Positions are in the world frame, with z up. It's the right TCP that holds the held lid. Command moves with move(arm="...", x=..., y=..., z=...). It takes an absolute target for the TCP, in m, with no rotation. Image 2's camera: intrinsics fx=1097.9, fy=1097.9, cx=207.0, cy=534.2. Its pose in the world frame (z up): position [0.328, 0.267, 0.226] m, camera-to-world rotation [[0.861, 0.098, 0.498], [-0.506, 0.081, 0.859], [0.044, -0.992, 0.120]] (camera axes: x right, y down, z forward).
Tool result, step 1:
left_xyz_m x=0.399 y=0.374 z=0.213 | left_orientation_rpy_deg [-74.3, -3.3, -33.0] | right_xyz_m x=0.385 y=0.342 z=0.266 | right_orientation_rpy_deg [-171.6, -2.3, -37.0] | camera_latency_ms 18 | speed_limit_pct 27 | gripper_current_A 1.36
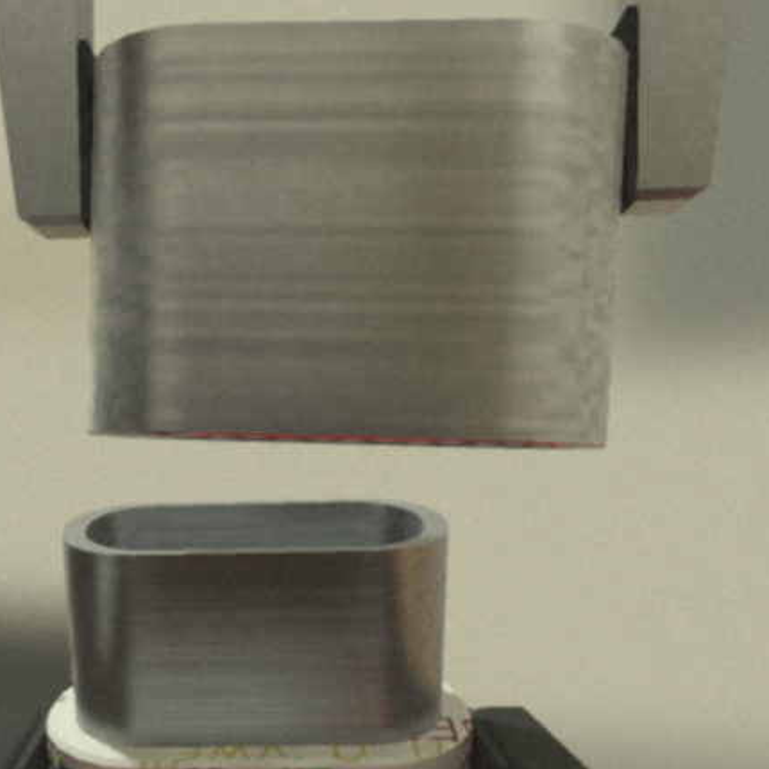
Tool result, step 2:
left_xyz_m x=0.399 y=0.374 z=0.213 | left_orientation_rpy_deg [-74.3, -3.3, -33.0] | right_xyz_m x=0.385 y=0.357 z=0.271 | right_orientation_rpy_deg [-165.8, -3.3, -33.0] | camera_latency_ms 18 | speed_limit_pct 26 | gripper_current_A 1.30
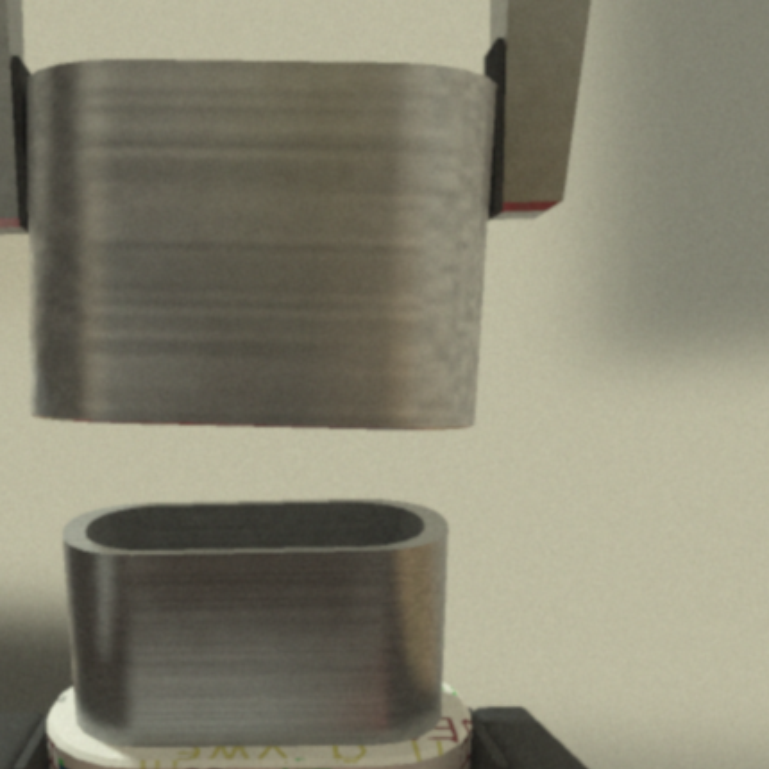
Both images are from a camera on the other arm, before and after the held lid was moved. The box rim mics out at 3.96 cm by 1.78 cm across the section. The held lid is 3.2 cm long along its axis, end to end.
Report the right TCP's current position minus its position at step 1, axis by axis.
x=0.000 y=0.015 z=0.005

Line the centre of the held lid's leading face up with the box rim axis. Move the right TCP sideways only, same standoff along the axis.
move(arm="right", x=0.383, y=0.354, z=0.269)

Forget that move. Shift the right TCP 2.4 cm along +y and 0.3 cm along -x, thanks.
move(arm="right", x=0.382, y=0.381, z=0.271)
